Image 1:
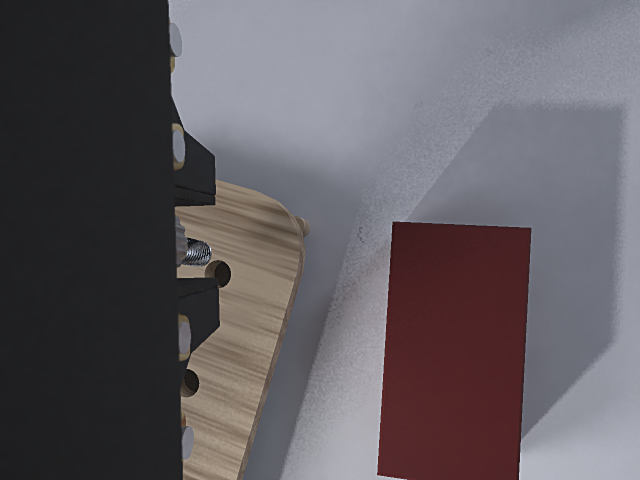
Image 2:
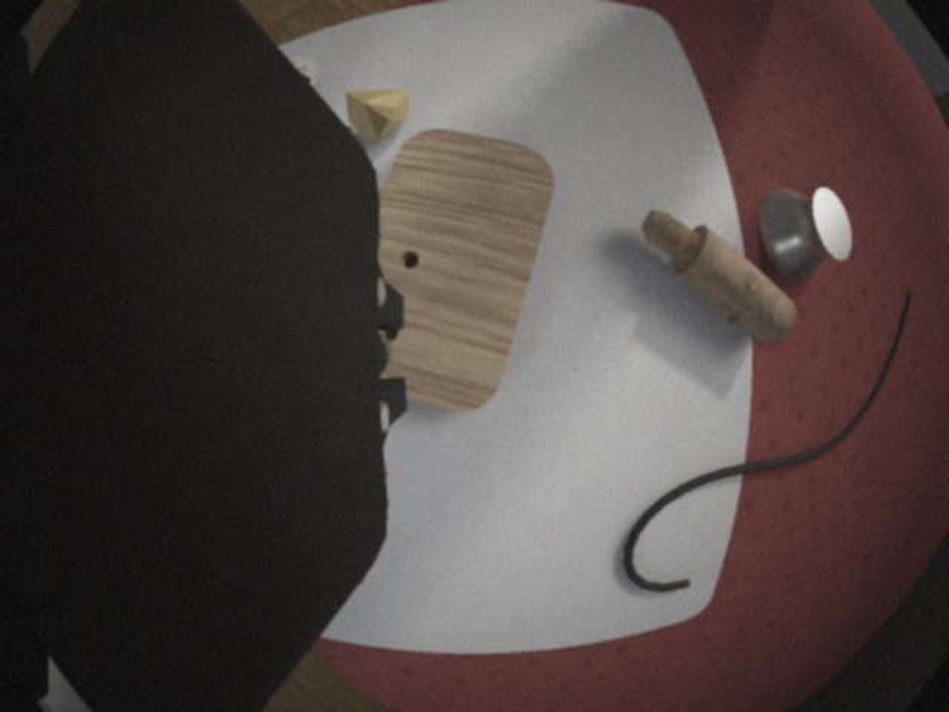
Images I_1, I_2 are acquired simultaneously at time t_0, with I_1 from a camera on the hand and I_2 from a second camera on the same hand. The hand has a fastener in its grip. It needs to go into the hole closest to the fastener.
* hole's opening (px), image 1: [217, 274]
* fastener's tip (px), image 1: [200, 254]
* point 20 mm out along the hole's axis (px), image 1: [177, 274]
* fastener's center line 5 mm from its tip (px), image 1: [189, 251]
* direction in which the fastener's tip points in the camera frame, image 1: [0.29, 0.12, 0.95]
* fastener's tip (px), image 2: [382, 346]
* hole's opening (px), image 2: [389, 332]
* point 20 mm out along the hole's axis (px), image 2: [370, 333]
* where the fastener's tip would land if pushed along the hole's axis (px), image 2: [390, 344]
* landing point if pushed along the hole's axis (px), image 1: [217, 255]
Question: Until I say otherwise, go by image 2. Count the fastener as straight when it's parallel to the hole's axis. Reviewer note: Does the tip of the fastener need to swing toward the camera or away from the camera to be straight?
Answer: The tip needs to swing 4° toward the camera.
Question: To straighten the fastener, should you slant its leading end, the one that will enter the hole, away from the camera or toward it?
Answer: toward
